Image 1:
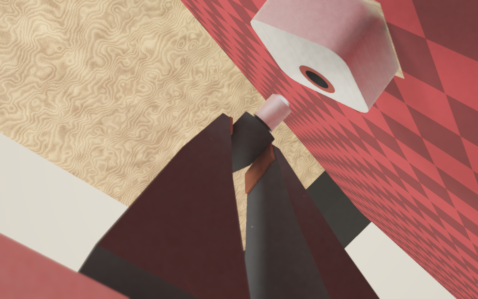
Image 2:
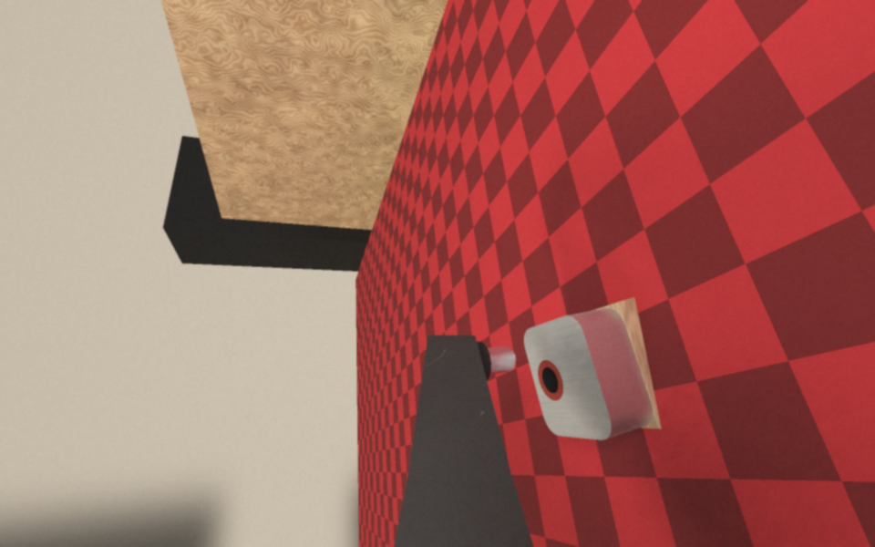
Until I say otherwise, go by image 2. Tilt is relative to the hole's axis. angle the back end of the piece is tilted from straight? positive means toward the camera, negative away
+3°
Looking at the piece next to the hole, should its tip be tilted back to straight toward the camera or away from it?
Its tip should be tilted back toward the camera.
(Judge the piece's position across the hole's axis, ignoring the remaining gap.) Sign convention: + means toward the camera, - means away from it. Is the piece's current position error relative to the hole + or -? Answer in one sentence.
The error is -.
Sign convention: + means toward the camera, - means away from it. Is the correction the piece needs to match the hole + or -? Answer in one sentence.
The correction is +.
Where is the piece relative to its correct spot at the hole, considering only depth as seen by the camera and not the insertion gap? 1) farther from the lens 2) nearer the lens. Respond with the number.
1
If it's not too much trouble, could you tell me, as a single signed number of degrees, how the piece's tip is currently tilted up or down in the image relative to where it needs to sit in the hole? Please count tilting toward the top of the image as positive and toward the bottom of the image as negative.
-6°
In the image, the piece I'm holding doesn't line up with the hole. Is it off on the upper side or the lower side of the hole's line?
upper
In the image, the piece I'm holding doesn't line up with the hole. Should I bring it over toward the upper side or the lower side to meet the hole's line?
lower
